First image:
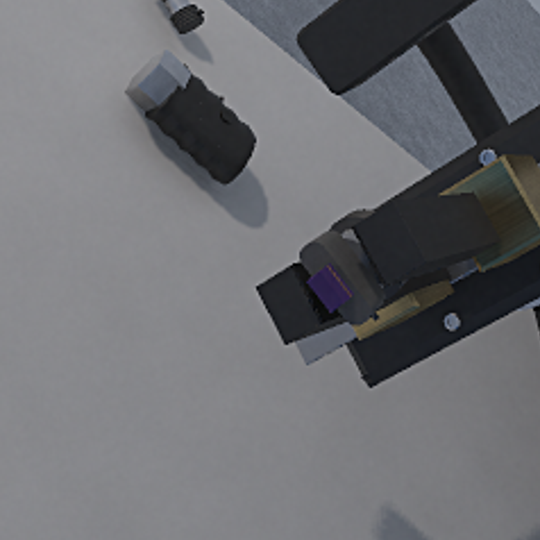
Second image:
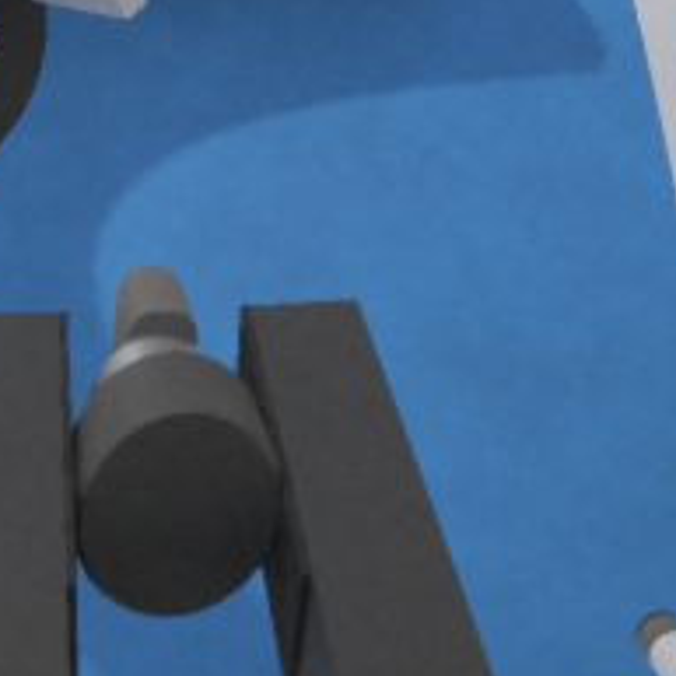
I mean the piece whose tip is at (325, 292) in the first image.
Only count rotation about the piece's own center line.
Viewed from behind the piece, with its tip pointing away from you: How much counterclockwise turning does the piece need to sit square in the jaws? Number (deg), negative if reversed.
6
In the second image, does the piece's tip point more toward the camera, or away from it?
Away
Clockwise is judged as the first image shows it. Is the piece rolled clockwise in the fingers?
No
